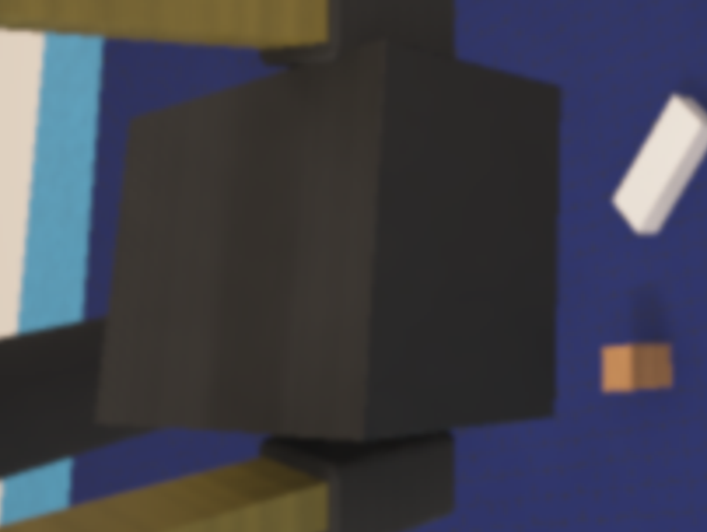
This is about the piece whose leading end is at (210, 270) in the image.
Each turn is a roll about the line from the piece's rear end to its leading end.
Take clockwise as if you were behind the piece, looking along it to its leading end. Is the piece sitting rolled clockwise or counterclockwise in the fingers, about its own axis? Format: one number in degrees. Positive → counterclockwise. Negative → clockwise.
-9

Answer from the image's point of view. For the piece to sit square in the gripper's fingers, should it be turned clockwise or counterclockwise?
counterclockwise

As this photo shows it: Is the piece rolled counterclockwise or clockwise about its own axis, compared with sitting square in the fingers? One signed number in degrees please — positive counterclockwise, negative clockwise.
-9

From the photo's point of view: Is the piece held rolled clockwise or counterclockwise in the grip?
clockwise
